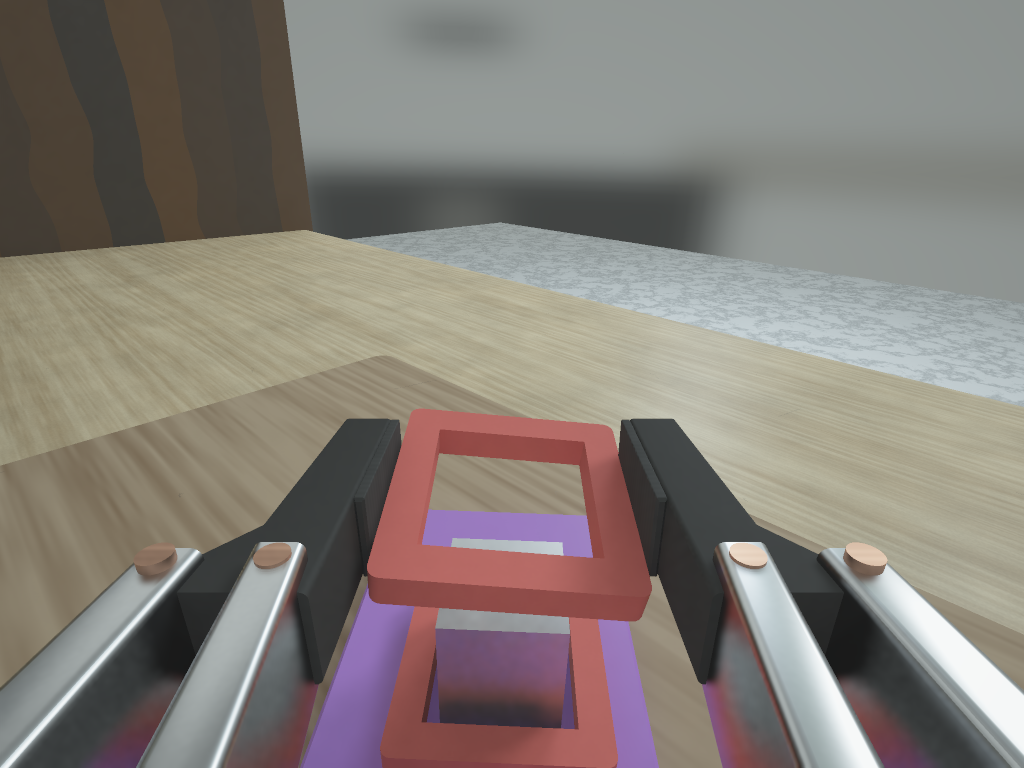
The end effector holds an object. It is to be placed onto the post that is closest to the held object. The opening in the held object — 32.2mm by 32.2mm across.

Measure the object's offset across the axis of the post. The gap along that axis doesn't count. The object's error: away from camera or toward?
Away from the camera.
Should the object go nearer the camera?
Yes
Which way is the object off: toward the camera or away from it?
Away from the camera, 2 mm.
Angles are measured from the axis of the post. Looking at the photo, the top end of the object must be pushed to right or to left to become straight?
left
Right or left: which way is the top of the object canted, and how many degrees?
Right, 4.6 degrees
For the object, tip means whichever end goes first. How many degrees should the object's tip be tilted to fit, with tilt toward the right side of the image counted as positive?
4.6°
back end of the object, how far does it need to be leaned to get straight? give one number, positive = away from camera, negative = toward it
+8.1°
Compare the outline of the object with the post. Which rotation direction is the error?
Counterclockwise
